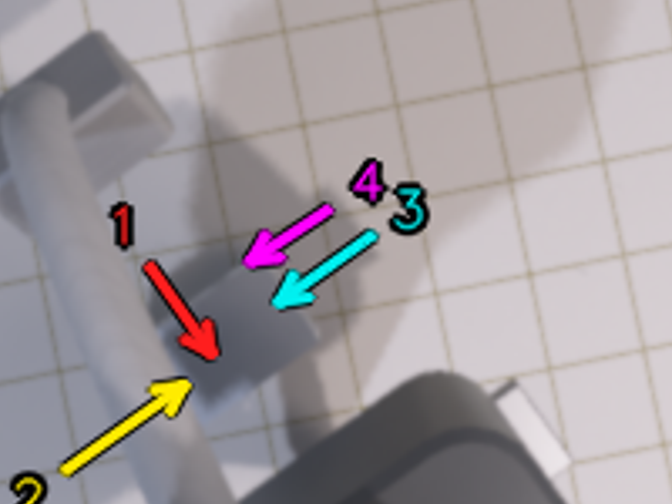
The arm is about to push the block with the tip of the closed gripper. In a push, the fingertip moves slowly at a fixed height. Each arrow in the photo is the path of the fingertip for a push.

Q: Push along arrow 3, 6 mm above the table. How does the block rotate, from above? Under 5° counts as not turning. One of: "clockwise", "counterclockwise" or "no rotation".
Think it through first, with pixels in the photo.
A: The push goes from (371, 235) to (279, 301).
In the photo, it goes mostly left.
The center of mass is at (229, 338).
The push's line passes through the center of mass.
Pushing left, through the center of mass, slides it with almost no turn.
Answer: no rotation
